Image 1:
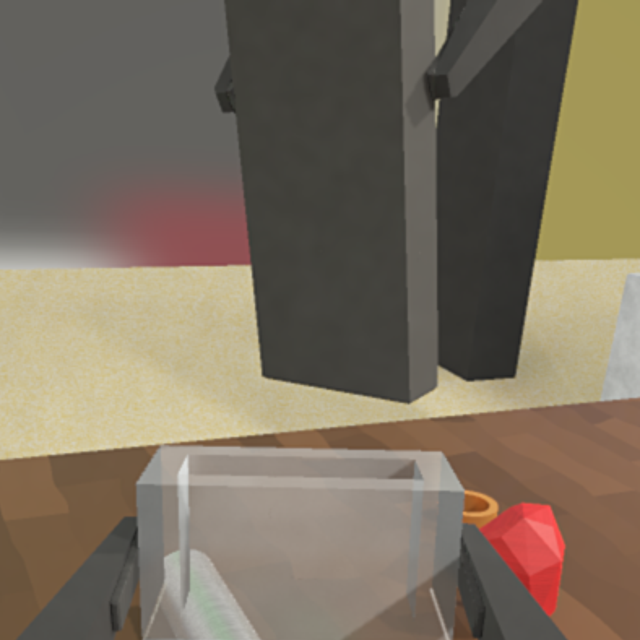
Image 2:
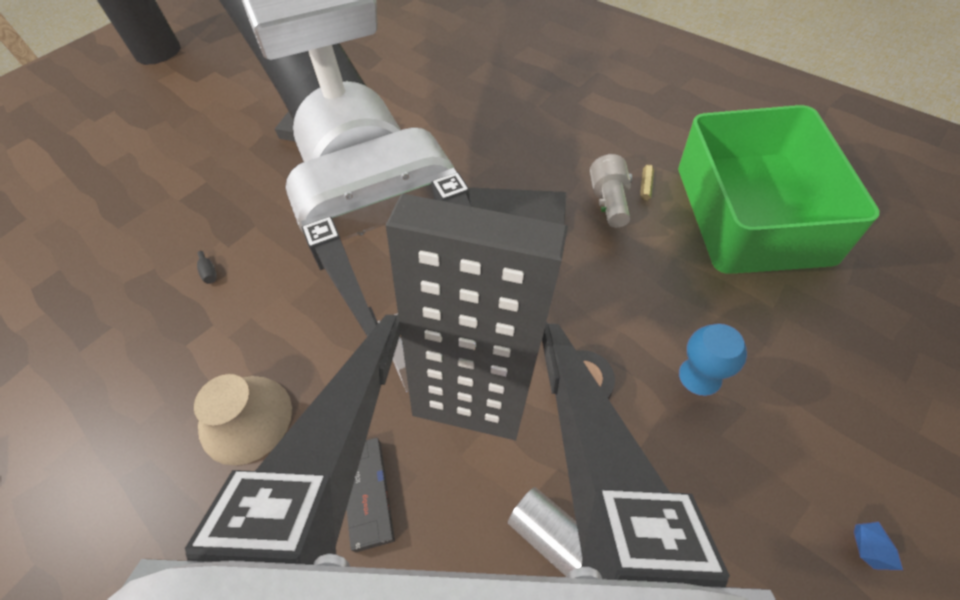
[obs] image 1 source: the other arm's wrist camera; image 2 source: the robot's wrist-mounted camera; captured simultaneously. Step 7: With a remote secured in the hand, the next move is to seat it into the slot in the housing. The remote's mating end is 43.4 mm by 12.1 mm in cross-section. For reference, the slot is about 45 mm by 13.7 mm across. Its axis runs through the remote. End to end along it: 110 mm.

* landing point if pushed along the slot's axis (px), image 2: (467, 420)
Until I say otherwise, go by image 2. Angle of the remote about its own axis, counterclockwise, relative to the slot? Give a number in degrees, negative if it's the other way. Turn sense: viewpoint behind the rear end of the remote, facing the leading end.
-38
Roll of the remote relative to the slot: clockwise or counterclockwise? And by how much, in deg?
clockwise, 38 degrees
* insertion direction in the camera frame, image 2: [-0.01, 0.47, 0.88]
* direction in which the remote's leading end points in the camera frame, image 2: [-0.04, 0.60, 0.80]
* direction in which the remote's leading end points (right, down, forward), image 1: [0.07, 0.90, 0.42]
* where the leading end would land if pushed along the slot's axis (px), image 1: (345, 413)
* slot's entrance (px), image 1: (301, 466)
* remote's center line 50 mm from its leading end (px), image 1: (333, 162)
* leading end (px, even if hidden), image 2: (467, 415)
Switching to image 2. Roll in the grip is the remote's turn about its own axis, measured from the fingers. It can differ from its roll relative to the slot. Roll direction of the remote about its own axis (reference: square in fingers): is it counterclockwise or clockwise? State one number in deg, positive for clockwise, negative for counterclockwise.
11
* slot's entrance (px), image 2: (446, 321)
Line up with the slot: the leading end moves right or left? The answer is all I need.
left
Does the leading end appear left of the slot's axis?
no
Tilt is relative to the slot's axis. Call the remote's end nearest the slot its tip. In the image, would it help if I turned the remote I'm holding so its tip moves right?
Yes
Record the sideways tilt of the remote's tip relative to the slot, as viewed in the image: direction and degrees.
Left, 3°
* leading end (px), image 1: (346, 384)
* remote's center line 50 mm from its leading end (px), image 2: (470, 352)
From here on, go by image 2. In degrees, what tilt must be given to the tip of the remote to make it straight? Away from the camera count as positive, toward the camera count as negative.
+9°
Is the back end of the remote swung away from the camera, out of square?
Yes
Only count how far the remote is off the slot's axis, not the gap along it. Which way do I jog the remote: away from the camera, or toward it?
away
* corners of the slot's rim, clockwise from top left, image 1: (187, 454), (414, 459), (423, 479), (177, 474)
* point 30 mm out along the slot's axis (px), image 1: (304, 306)
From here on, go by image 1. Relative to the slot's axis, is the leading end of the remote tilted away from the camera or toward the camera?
away
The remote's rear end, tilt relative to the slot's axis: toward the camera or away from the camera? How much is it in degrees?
toward, 8 degrees
